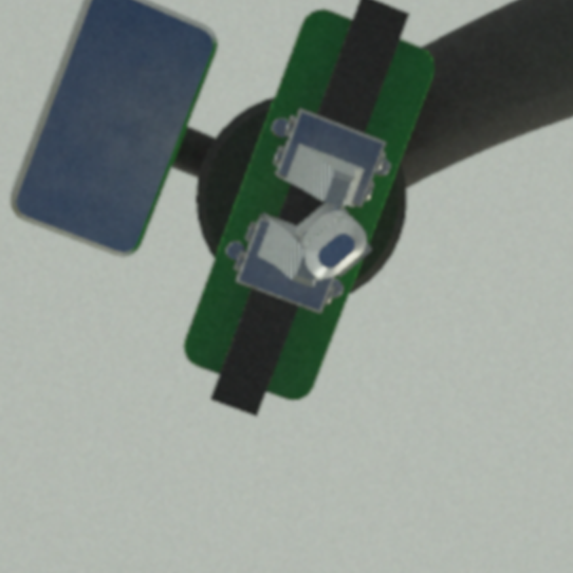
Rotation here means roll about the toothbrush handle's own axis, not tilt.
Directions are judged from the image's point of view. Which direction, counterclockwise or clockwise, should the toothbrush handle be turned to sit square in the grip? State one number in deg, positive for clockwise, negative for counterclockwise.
-29
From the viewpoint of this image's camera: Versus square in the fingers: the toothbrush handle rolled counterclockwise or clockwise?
Clockwise
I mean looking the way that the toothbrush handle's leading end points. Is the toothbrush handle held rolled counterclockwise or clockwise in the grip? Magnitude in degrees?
Counterclockwise, 29°
